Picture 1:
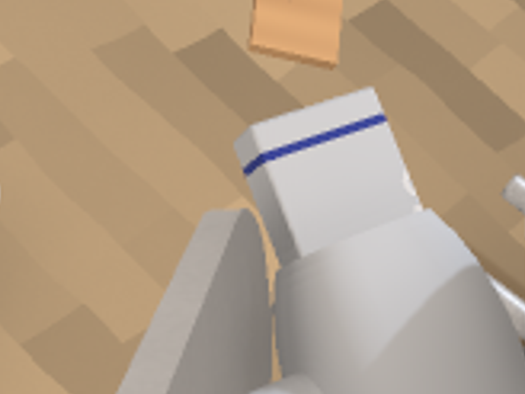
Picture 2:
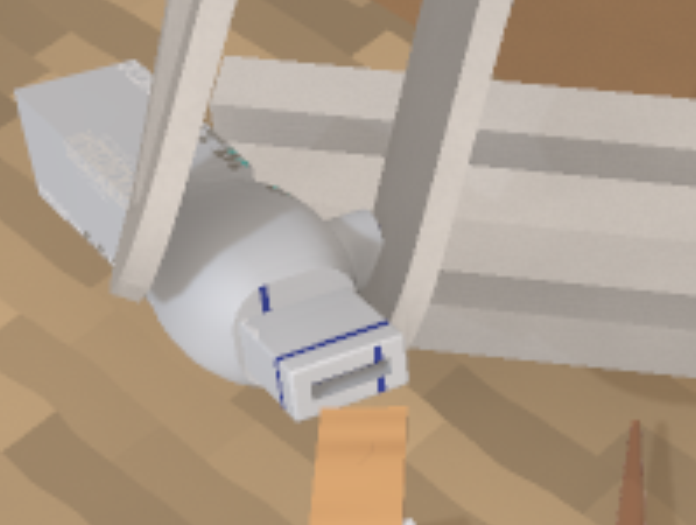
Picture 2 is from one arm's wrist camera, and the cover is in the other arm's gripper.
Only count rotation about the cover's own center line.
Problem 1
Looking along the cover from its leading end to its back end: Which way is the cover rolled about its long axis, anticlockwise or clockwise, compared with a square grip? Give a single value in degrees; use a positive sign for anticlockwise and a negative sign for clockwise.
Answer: 29

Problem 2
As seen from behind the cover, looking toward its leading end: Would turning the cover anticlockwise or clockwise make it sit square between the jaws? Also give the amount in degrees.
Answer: anticlockwise, 29 deg

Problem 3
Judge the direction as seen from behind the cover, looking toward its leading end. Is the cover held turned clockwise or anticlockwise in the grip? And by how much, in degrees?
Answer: clockwise, 29 deg

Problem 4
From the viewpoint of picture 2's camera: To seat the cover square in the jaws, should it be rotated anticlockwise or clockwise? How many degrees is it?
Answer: clockwise, 29 deg
